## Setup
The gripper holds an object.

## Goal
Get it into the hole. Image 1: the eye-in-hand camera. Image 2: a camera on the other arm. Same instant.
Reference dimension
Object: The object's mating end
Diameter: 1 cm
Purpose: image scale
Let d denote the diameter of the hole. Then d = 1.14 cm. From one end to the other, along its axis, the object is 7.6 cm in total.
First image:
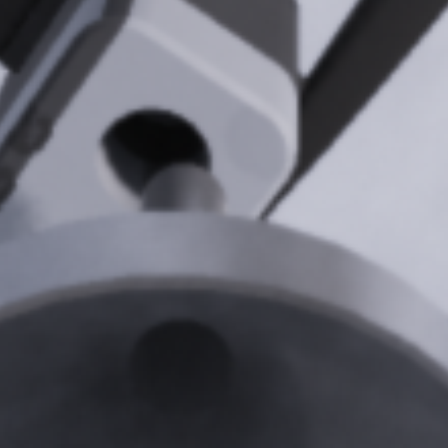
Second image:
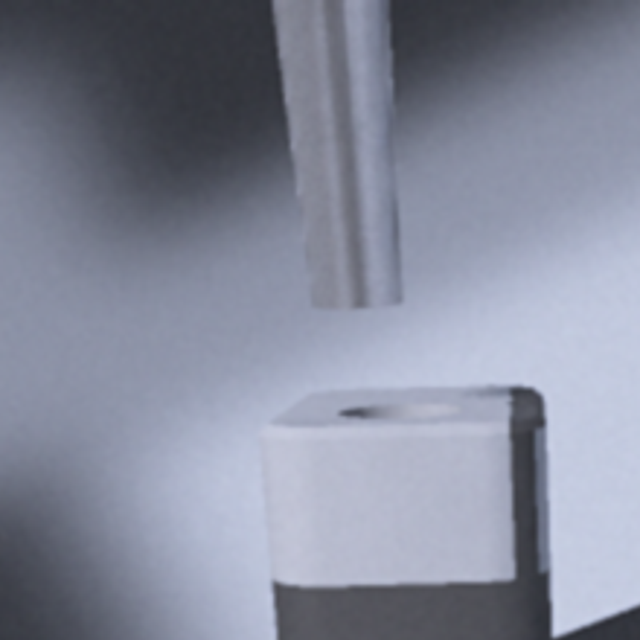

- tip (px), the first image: x=184, y=204
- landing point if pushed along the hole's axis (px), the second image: x=365, y=414
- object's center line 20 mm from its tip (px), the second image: x=335, y=55
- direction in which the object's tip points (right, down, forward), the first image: [-0.09, -0.46, 0.89]
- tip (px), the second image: x=357, y=304
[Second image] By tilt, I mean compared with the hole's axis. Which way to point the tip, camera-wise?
Toward the camera.
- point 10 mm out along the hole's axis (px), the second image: x=394, y=297
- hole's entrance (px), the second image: x=401, y=411
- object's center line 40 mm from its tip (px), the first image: x=180, y=389
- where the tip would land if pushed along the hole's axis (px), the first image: x=190, y=165
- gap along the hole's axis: 9.6 mm
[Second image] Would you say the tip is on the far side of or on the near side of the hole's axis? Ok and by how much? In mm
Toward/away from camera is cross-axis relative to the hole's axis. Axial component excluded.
near side, 1.5 mm
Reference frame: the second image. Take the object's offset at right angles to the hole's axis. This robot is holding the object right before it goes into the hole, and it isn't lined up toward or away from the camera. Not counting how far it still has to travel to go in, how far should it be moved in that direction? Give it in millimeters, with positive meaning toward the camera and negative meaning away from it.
-1.5 mm
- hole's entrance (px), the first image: x=154, y=162
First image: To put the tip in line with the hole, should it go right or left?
left
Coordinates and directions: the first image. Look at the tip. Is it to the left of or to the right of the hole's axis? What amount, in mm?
right, 3.5 mm
